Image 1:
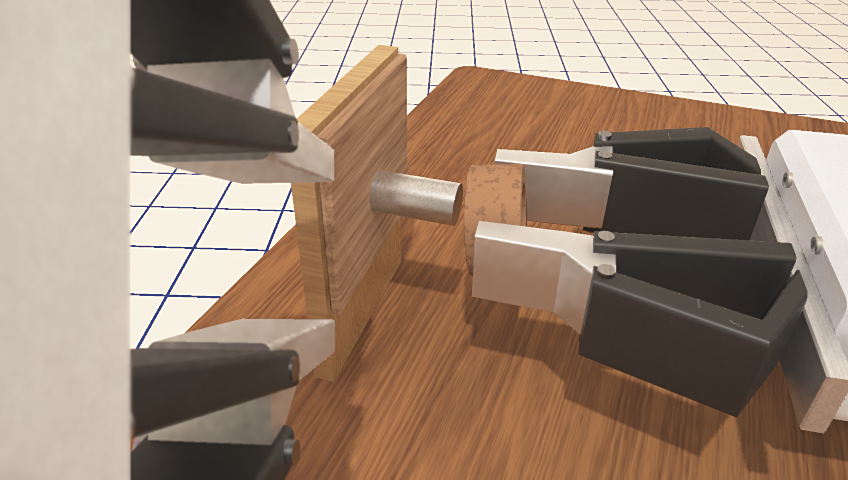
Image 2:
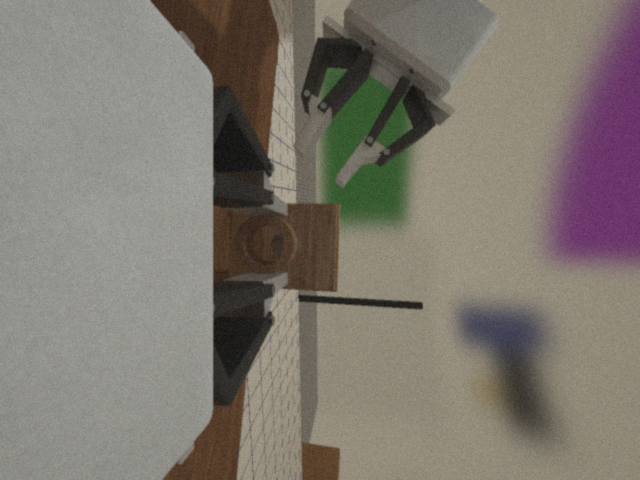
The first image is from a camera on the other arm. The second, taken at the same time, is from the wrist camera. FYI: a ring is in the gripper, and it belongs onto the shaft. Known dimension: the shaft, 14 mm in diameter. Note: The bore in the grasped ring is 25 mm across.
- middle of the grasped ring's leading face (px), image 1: (471, 220)
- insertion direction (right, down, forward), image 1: [-0.96, -0.18, 0.23]
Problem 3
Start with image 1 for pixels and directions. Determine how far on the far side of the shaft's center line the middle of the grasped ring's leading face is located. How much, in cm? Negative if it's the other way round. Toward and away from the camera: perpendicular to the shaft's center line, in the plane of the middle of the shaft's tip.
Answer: 0.3
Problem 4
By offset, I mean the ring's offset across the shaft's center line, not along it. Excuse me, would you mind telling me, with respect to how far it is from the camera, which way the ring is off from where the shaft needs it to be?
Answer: Too far from the camera
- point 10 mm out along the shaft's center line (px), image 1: (487, 209)
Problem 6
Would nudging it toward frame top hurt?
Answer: No
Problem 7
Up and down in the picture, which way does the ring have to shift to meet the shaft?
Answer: Up
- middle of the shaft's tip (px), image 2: (280, 243)
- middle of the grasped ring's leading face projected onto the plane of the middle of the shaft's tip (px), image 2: (273, 243)
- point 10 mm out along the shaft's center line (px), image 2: (275, 242)
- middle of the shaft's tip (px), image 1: (457, 204)
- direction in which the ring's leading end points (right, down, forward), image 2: [0.03, -0.03, 1.00]
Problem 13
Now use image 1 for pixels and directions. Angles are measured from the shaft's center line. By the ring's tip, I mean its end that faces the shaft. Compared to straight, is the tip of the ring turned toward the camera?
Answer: Yes
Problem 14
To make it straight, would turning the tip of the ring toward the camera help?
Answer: No
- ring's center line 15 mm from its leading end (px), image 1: (517, 220)
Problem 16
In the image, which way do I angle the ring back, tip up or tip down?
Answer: Tip up
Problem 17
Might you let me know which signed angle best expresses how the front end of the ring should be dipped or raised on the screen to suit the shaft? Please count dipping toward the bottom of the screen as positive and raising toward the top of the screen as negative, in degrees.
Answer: -10°
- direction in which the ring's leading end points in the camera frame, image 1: [-0.98, 0.00, 0.21]
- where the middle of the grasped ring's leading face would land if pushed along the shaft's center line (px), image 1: (457, 218)
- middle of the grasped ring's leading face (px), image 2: (270, 243)
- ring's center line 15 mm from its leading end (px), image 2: (264, 244)
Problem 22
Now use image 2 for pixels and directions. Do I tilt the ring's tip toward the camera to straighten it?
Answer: Yes.
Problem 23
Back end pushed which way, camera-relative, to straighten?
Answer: Away from the camera.
